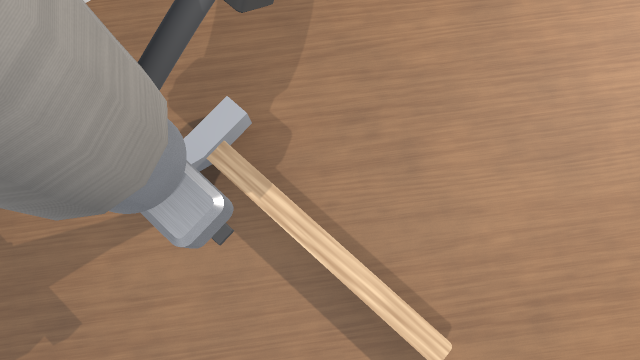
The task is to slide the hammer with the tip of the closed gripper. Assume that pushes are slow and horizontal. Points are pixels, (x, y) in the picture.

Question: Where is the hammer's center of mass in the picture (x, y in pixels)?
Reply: [226, 155]
